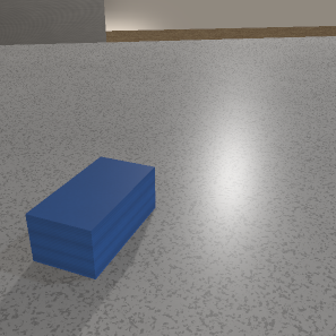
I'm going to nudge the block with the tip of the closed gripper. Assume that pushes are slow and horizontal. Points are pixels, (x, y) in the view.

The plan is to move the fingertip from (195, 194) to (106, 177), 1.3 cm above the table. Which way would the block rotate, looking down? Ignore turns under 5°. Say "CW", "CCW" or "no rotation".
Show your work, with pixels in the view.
In the view, it goes mostly left.
The center of mass is at (98, 210). Projected to the push's height, it's at (97, 201).
The push's line passes above the center of mass.
Pushing left, above the center of mass, turns it counterclockwise.
Answer: CCW
